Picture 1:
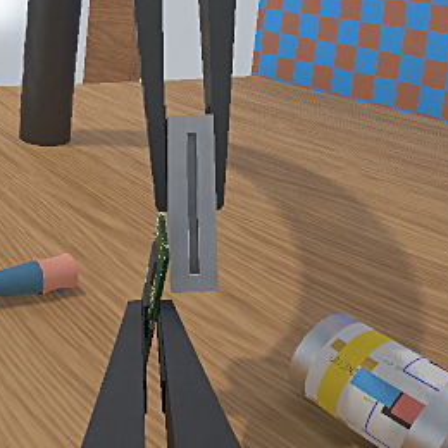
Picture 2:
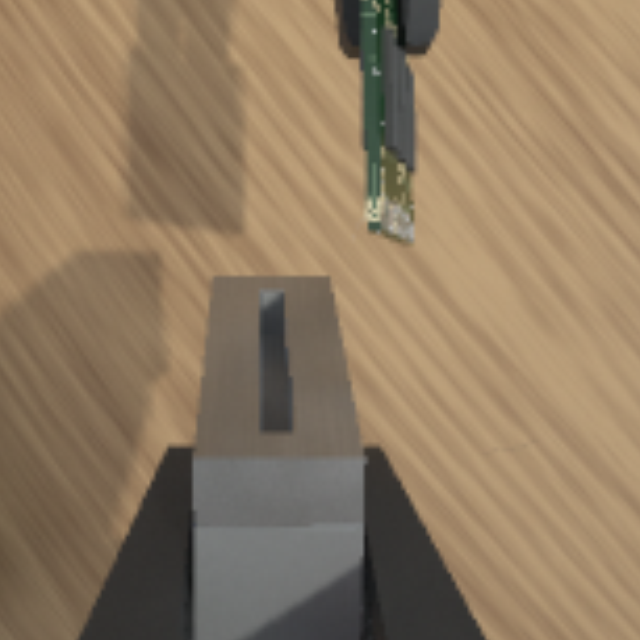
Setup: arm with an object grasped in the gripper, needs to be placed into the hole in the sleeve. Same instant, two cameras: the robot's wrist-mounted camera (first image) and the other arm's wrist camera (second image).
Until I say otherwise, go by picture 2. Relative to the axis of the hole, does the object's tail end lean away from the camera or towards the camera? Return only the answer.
away

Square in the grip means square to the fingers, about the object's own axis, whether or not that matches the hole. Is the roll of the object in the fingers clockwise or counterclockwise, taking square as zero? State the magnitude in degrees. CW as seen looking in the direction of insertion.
clockwise, 11°

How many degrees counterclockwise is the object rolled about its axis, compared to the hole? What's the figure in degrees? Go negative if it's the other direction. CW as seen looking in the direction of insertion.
-11

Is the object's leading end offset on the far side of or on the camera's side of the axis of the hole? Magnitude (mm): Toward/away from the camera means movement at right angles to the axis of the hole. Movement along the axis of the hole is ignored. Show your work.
Leading end at (393, 239), hole at (274, 351)
Gap along the axis ≈ 6.8 mm
Pushed straight in, it lands at (393, 290)
Its miss has a component of 61.2 px away from the camera
Scale that way ≈ 2.58 px/mm
Offset = 61.2 / 2.58 = 23.7 mm
Answer: far side, 23.7 mm

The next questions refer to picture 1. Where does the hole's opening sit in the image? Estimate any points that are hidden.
(193, 204)

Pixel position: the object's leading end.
(148, 276)

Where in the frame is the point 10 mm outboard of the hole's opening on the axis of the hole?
(195, 205)

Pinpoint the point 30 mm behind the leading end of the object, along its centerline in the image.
(150, 324)

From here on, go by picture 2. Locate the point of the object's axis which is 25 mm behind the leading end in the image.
(388, 45)

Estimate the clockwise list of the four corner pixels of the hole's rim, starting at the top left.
(260, 290), (283, 290), (293, 432), (262, 432)

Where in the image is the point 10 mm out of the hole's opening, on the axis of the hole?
(274, 265)

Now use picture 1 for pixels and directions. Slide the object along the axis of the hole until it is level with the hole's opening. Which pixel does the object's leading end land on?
(148, 273)
